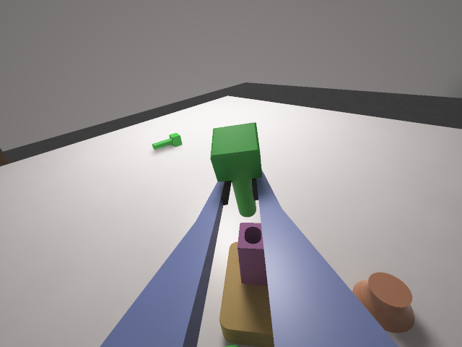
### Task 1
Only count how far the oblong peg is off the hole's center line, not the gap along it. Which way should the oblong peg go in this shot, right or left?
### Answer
It should go right.
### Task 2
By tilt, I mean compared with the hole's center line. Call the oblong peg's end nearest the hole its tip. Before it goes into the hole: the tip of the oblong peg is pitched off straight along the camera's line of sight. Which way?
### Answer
Away from the lens
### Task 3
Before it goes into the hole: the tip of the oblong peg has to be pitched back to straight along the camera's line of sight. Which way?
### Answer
Toward the lens
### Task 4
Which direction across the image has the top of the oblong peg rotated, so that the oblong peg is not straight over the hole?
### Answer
Left
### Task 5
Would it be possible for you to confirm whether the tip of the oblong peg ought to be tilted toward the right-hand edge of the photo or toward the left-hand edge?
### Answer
It ought to be tilted toward the left-hand edge.
